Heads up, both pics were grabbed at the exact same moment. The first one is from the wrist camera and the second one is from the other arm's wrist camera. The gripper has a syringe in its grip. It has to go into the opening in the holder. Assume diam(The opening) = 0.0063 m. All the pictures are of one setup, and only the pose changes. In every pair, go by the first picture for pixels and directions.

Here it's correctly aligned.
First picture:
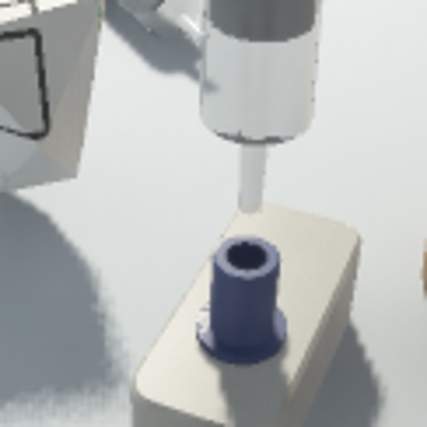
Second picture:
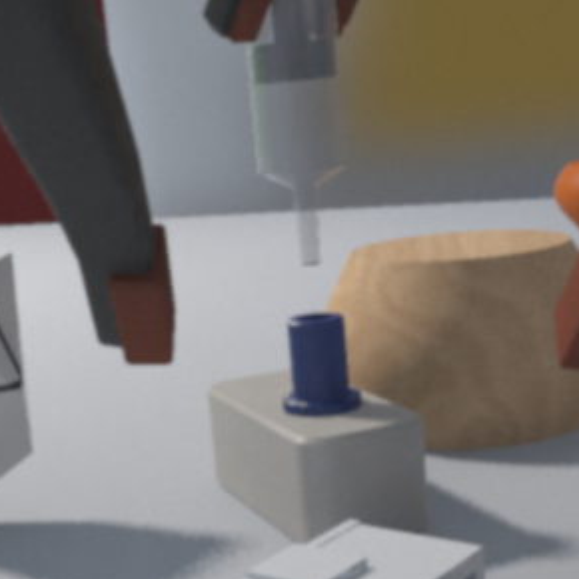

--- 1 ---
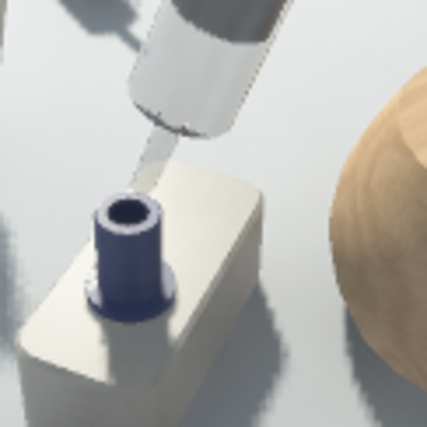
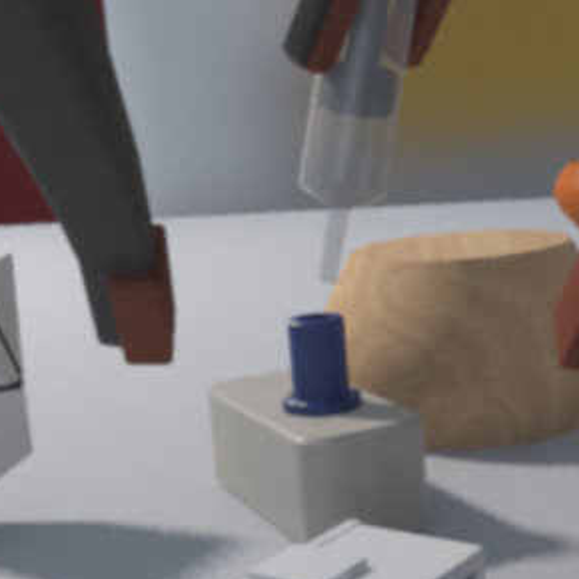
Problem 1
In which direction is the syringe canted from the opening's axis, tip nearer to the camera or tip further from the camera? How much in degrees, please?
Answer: further, 2°
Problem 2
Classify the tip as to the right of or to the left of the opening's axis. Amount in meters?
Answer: right, 0.0019 m
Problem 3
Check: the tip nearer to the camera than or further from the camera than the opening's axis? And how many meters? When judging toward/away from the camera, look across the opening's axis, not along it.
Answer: nearer, 0.0016 m
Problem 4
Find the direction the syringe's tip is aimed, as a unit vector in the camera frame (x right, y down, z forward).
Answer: [-0.34, 0.82, 0.47]
